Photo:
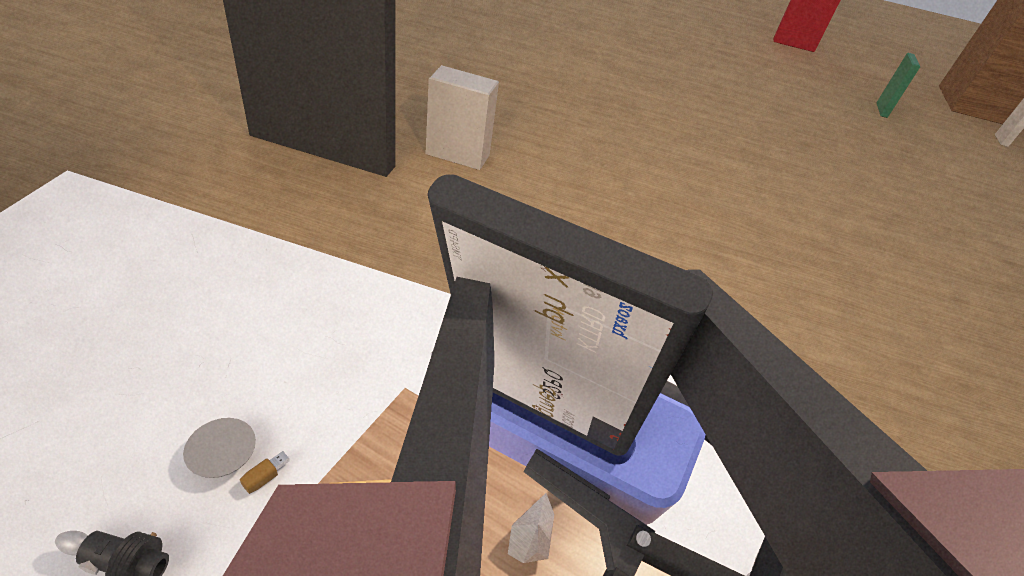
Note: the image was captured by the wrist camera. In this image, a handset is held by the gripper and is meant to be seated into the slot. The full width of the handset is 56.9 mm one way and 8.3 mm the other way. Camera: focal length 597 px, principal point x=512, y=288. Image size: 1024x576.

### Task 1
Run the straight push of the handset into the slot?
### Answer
Yes. It's lined up and straight, so guide it straight in.
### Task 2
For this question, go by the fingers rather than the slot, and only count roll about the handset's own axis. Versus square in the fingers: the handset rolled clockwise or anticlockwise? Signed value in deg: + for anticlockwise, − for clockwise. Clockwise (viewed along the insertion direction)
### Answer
-29
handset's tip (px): x=547, y=406
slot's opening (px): x=546, y=409
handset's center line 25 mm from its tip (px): x=550, y=378
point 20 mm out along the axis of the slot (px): x=548, y=388
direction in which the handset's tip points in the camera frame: [0.02, 0.50, 0.87]
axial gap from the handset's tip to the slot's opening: 3 mm
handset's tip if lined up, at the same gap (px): x=546, y=406
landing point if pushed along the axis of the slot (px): x=547, y=409
